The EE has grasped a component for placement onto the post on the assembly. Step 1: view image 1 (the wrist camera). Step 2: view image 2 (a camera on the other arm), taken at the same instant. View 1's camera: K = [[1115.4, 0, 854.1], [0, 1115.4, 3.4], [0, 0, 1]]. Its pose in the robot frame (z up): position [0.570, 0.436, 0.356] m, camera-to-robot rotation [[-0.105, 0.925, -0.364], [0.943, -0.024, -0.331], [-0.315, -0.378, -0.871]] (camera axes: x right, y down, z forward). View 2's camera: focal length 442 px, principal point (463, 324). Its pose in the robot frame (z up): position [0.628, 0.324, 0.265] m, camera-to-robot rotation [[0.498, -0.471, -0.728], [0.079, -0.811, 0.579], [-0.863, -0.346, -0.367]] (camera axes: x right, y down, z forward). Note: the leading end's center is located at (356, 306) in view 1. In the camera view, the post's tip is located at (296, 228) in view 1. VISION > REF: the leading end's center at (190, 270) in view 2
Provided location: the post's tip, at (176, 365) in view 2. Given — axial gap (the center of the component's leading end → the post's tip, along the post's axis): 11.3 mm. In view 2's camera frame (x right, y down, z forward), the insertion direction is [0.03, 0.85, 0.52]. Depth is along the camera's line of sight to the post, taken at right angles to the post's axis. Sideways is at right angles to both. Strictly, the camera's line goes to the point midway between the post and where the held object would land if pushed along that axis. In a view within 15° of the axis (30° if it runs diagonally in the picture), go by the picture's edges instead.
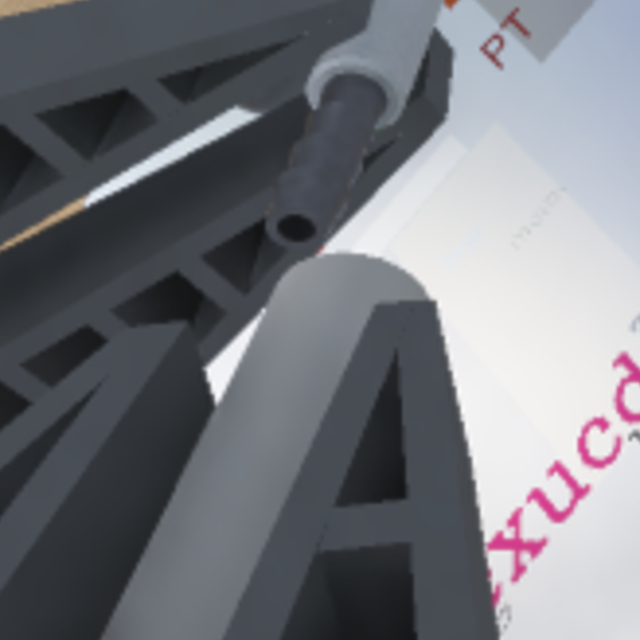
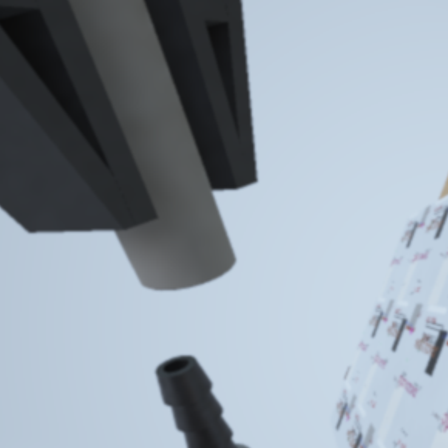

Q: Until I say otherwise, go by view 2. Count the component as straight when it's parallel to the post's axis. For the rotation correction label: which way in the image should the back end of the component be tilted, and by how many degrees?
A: Right, 2°

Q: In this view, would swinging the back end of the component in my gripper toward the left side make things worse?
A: Yes

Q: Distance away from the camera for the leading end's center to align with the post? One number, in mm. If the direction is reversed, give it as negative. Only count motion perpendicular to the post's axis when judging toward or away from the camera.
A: -5.3

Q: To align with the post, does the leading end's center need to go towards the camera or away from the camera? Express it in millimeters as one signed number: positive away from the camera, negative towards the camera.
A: -5.3

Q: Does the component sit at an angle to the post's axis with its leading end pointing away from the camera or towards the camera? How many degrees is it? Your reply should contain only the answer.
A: away, 1°

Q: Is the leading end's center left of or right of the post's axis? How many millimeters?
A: right, 6.4 mm

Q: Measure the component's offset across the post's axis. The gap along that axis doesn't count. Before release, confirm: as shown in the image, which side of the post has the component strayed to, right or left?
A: Right
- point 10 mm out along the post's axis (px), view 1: (260, 308)
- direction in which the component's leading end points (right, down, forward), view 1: [-0.08, -0.51, 0.86]
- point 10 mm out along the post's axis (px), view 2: (148, 305)
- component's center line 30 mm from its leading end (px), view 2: (85, 24)
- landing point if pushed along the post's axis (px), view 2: (215, 335)
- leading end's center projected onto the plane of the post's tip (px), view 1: (387, 215)
